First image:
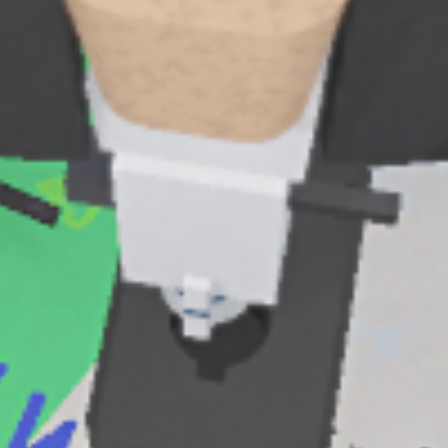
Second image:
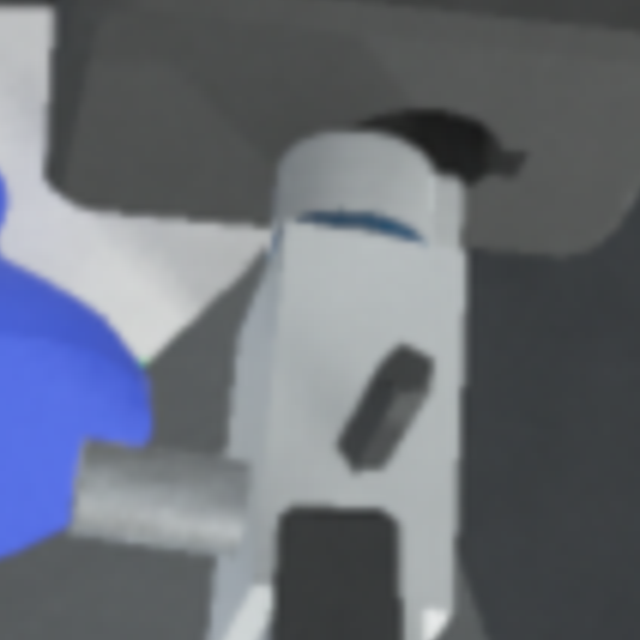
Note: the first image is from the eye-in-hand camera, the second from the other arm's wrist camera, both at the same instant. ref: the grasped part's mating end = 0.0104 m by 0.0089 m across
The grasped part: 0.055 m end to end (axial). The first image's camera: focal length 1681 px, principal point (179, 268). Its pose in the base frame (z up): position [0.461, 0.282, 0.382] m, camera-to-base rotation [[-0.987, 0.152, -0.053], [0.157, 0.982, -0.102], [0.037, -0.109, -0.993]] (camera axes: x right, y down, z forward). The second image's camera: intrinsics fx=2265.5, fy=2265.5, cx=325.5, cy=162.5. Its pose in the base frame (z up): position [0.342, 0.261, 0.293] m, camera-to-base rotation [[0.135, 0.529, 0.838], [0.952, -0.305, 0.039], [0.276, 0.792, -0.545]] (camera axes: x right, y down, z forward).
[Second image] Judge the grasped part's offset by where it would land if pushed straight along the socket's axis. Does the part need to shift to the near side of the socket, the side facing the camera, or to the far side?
near
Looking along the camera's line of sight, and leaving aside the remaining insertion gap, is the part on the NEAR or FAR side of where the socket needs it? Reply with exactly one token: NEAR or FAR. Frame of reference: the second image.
FAR
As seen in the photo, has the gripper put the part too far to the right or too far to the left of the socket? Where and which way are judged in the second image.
It has put it too far to the left.
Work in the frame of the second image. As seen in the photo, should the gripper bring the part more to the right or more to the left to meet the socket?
It should bring it more to the right.
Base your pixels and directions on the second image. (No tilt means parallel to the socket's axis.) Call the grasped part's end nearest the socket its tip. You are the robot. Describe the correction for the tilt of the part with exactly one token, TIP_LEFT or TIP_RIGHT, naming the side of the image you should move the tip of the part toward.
TIP_LEFT
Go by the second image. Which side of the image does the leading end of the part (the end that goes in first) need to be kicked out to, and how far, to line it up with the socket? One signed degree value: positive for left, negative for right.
5°
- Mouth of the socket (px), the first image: (220, 319)
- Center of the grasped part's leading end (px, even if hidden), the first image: (208, 282)
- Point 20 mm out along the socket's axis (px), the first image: (224, 238)
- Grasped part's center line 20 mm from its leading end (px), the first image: (208, 179)
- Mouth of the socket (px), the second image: (418, 154)
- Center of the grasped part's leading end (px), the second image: (356, 172)
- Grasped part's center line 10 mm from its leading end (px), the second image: (345, 328)
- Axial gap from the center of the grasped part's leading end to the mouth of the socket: 0.5 mm
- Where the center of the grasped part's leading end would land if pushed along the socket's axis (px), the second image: (356, 165)
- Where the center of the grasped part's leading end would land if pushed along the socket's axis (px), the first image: (208, 284)
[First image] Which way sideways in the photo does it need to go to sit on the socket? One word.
right
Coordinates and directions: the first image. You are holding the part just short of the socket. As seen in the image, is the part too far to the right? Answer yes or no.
No
